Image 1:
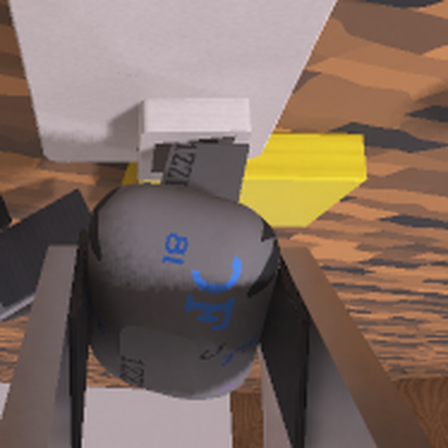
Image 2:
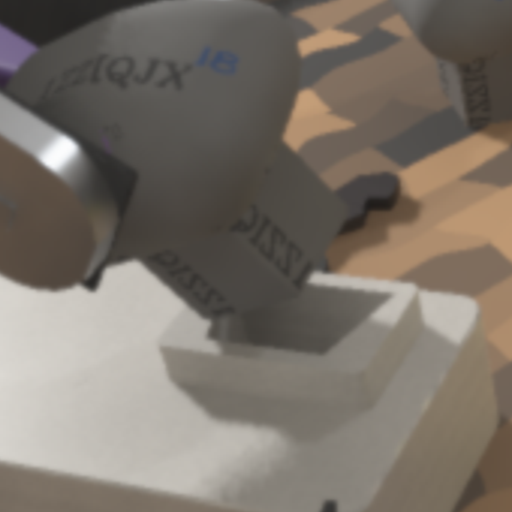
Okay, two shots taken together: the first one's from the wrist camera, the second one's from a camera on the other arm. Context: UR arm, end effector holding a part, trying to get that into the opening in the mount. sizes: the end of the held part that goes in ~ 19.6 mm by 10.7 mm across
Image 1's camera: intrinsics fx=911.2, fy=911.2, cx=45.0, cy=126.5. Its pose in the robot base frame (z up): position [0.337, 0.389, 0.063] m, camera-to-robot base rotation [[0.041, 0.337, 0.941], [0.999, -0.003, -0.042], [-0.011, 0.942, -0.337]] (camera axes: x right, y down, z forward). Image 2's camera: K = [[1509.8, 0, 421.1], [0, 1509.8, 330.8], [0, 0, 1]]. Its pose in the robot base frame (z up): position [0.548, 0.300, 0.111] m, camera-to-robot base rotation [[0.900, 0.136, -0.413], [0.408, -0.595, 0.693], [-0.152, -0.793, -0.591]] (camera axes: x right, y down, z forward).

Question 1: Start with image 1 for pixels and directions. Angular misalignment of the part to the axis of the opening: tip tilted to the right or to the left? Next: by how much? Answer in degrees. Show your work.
Tip at [205, 178]
30 mm back along its center line: [160, 354]
If it were straight, that would be at [216, 389]
The difference has a component of 52.8 px to the left
At about 7.68 px/mm, that's 52.8 / 7.68 = 6.9 mm
Its tail end leans asin(6.9 / 30) = 13° that way, so its tip points to the right
So: Right, 13°

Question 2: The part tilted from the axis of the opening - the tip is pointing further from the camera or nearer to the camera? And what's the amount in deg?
Further, 25°

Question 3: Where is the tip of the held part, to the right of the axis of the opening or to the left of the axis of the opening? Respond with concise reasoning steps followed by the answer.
Tip at [205, 178], opening at [190, 158]
Gap along the axis ≈ 3.9 mm
Pushed straight in, it lands at [204, 153]
Its miss has a component of 14.4 px to the right
Scale that way ≈ 6.74 px/mm
Offset = 14.4 / 6.74 = 2.1 mm
So: Right

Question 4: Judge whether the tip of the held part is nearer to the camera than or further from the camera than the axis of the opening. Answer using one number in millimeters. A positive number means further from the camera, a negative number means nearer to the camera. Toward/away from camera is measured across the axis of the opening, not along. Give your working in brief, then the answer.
Image 1: tip at [205, 178], opening at [190, 158]
Image 2: tip at [269, 271], opening at [287, 314]
Let g be the gap along the axis, d the offset away from image 1's camera, and s the offset to the right in image 1
s ≈ 2.1 mm
In image 1 it looks 3.1 mm out along the axis: 0.95 g + 0.3 d = 3.1
In image 2 it looks -0.7 mm across the axis (right is positive): 0.87 d + 0.49 s = -0.7
Solving: g = 3.9 mm, d = -2.0 mm
So: -2.0

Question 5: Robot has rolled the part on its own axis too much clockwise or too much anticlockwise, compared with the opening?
anticlockwise

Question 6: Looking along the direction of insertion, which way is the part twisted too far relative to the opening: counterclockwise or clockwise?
counterclockwise
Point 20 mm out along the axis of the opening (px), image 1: [196, 290]
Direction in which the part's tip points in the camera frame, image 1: [0.30, -0.71, 0.64]
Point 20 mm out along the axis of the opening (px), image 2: [245, 149]
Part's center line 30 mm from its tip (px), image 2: [63, 76]
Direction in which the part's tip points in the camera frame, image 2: [0.58, 0.59, 0.56]
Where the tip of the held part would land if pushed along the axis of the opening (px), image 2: [276, 301]
